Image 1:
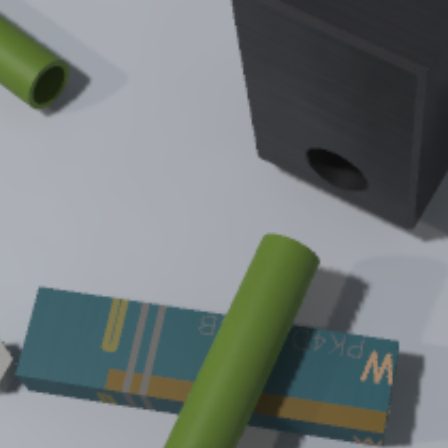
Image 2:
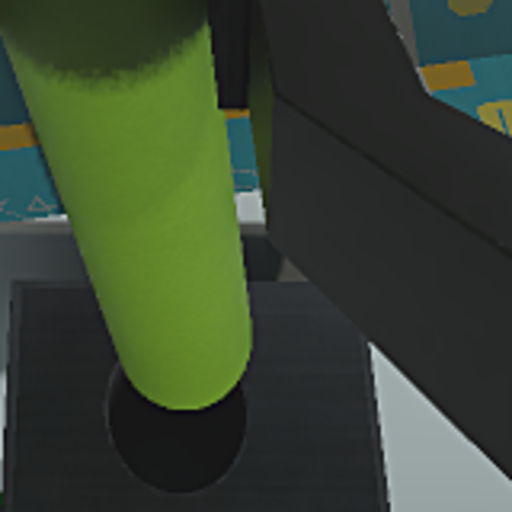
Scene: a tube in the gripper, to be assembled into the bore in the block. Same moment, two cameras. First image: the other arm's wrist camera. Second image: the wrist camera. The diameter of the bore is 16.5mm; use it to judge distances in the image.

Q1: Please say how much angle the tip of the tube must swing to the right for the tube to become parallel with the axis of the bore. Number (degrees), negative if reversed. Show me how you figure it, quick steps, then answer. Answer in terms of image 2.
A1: Tip at (183, 331)
50 mm back along its center line: (138, 144)
If it were straight, that would be at (206, 143)
The difference has a component of 68.6 px to the left
At about 12.07 px/mm, that's 68.6 / 12.07 = 5.7 mm
Its rear end leans asin(5.7 / 50) = 7° that way, so its tip points to the right
So: -7

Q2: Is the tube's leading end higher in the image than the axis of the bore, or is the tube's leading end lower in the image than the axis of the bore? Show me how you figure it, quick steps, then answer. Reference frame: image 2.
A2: Tip at (183, 331), bore at (177, 409)
Gap along the axis ≈ 22.5 mm
Pushed straight in, it lands at (175, 389)
Its miss has a component of 20.5 px toward the top of the picture
Scale that way ≈ 9.61 px/mm
Offset = 20.5 / 9.61 = 2.1 mm
So: Higher

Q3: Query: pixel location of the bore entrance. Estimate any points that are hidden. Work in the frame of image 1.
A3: (336, 171)

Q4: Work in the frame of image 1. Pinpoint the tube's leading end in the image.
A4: (291, 250)

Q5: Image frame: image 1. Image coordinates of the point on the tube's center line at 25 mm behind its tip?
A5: (248, 343)

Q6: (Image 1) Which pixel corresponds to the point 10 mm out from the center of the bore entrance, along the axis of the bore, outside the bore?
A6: (316, 204)

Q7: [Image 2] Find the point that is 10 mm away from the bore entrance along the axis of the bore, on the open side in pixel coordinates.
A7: (180, 385)

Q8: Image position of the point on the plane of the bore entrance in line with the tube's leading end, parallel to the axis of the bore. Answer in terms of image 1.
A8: (337, 175)
